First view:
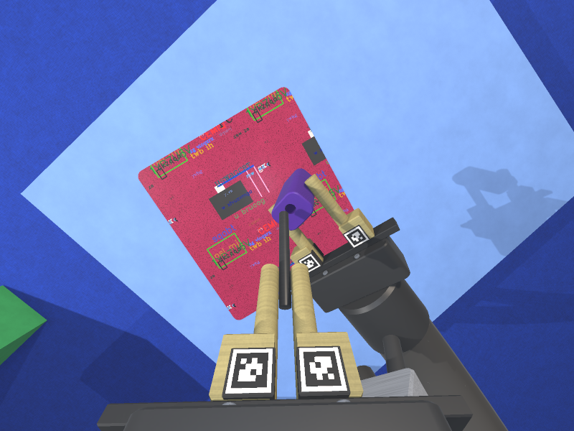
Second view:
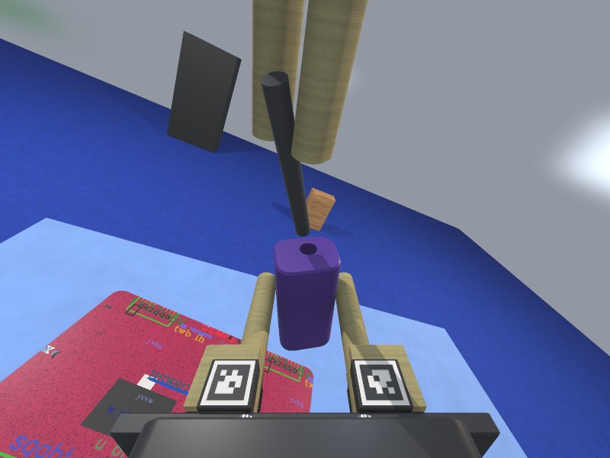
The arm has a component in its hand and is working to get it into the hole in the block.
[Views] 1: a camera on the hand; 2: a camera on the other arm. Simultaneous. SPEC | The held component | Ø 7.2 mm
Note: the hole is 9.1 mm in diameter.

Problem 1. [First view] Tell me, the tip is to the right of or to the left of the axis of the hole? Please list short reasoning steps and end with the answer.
Tip at [283, 214], hole at [290, 209]
Gap along the axis ≈ 9.6 mm
Pushed straight in, it lands at [285, 208]
Its miss has a component of 4.8 px to the left
Scale that way ≈ 1.25 px/mm
Offset = 4.8 / 1.25 = 3.8 mm
Answer: left
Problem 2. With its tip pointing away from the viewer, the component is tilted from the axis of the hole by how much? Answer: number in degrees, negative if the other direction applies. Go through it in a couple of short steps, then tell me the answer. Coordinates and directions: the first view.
Tip at [283, 214]
50 mm back along its center line: [284, 272]
If it were straight, that would be at [271, 252]
The difference has a component of 19.2 px away from the viewer
At about 1.3 px/mm, that's 19.2 / 1.3 = 14.8 mm
Its rear end leans asin(14.8 / 50) = 17° that way, so its tip points toward the viewer
Answer: -17
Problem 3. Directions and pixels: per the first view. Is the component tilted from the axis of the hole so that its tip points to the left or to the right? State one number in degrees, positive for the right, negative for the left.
-14
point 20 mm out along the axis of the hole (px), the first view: [287, 220]
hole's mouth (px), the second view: [308, 248]
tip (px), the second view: [302, 230]
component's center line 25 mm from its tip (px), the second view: [296, 197]
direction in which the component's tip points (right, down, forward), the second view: [0.09, 0.54, 0.84]
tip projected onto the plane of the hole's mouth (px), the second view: [302, 245]
